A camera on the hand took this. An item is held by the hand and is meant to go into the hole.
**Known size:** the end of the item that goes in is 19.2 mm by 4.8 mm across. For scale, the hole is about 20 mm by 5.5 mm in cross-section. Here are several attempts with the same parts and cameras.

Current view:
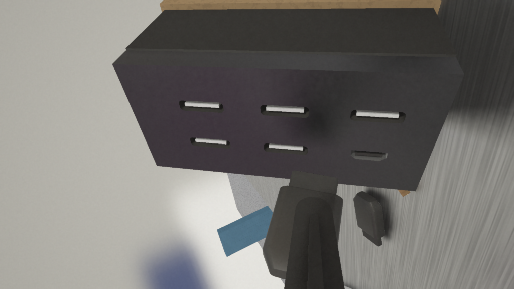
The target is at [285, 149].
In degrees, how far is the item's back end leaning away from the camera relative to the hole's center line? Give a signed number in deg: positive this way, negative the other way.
3
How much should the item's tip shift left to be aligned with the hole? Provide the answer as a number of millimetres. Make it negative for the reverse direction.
14
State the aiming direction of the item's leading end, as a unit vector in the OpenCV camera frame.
[0.28, -0.71, 0.64]
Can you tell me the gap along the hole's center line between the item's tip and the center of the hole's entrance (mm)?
13

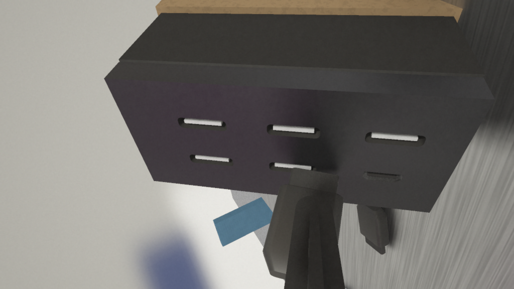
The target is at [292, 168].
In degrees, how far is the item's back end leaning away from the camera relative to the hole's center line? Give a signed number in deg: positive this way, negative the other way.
6
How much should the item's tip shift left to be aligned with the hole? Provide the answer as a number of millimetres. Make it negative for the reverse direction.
10
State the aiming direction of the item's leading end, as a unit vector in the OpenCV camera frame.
[0.27, -0.77, 0.58]
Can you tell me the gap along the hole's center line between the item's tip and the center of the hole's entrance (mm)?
2

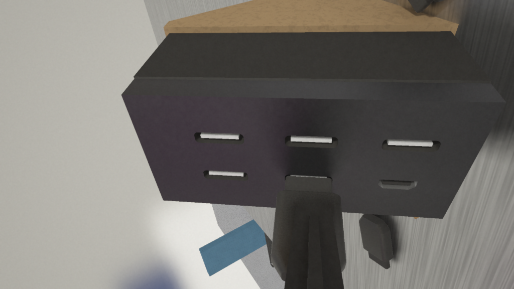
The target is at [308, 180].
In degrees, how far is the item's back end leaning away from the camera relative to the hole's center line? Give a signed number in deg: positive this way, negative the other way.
0
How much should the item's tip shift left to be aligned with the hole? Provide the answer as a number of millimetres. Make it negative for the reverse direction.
0
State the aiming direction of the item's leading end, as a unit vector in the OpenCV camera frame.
[0.13, -0.66, 0.74]
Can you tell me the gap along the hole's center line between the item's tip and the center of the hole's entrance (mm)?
0

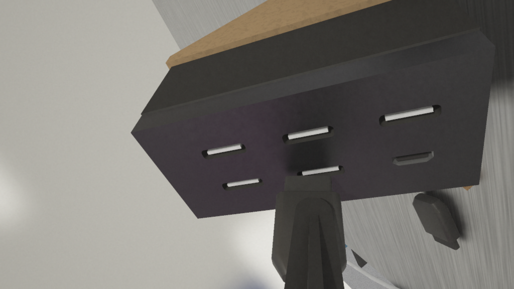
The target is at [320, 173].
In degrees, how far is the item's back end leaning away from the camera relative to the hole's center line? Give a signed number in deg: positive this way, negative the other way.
2
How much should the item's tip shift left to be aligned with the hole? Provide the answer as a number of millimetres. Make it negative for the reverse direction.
-5
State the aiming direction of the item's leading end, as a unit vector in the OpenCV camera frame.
[0.11, -0.69, 0.72]
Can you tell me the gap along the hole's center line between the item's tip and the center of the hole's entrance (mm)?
3

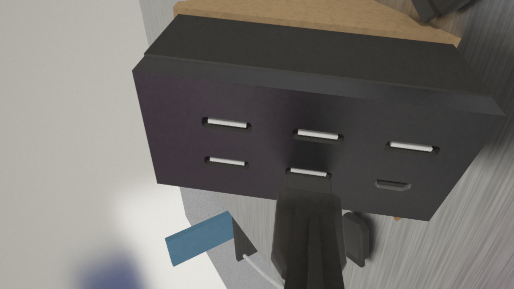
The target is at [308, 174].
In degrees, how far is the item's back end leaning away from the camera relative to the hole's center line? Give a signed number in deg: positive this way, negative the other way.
-1
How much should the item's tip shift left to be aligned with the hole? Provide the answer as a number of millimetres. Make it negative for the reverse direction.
0
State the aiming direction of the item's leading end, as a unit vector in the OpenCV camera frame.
[0.12, -0.65, 0.75]
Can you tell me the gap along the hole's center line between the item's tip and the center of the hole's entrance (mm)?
4

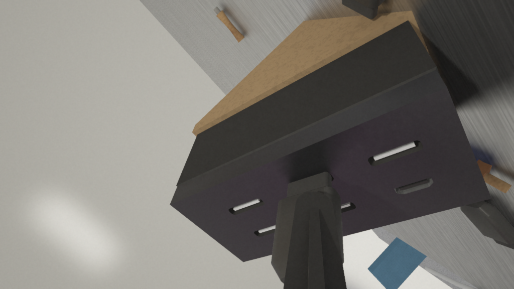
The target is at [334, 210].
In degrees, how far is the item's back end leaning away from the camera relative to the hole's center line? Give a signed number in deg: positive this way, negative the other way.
1
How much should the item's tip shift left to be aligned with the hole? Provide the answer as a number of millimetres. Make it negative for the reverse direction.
-11
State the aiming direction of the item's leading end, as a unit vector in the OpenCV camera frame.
[0.15, -0.67, 0.73]
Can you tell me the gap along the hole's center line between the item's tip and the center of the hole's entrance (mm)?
1

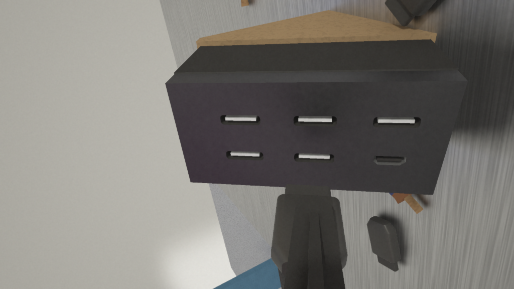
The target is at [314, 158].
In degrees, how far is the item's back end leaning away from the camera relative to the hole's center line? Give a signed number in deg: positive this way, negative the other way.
-5
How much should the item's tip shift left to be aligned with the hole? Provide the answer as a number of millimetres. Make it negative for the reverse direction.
-2
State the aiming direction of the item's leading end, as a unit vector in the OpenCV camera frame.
[0.13, -0.48, 0.87]
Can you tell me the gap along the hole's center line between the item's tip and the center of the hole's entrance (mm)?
26

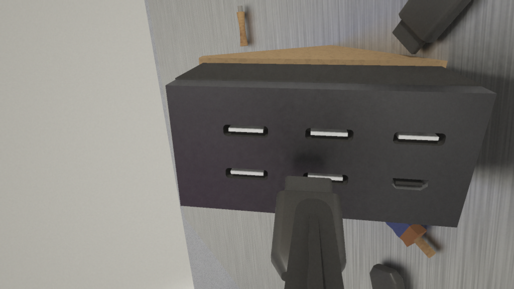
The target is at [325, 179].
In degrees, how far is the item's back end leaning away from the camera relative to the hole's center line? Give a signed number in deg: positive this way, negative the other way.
18
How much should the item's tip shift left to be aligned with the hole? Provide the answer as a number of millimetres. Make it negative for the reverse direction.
-7
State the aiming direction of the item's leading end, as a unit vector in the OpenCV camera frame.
[0.13, -0.66, 0.74]
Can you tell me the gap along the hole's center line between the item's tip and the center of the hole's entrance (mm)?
8
